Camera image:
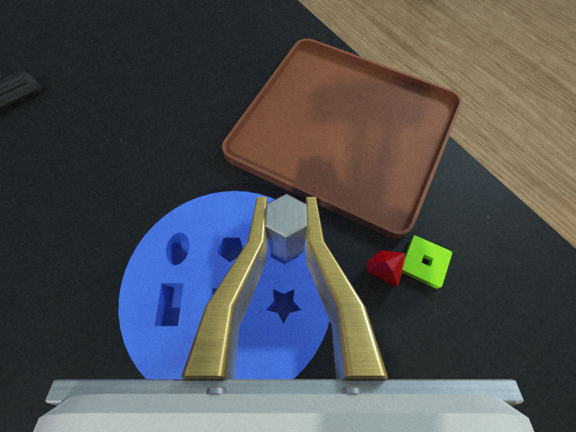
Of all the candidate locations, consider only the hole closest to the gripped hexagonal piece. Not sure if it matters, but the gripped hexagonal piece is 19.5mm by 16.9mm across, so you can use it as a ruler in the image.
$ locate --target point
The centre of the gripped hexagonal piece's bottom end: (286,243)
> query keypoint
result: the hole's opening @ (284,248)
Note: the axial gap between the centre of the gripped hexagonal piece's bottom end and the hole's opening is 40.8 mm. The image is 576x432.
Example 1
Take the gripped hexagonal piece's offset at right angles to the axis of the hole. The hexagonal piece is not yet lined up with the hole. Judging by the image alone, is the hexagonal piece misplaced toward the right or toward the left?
Toward the right

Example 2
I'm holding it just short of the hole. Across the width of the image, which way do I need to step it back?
To the left.

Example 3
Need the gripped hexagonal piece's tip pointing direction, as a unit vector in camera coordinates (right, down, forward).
[0.00, 0.39, 0.92]

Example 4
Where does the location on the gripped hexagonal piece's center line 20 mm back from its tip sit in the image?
(286,230)

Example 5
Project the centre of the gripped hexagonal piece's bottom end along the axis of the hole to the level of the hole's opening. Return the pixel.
(287,263)

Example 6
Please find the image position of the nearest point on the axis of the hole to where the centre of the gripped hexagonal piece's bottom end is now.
(282,225)

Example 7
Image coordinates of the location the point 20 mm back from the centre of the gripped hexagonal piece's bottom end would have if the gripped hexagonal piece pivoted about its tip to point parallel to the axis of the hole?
(286,230)

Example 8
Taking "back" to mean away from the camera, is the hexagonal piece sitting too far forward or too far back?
too far forward

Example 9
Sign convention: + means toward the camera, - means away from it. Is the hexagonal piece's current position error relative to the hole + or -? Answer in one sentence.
The error is +.

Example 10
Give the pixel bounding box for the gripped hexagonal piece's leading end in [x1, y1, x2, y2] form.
[271, 228, 301, 259]
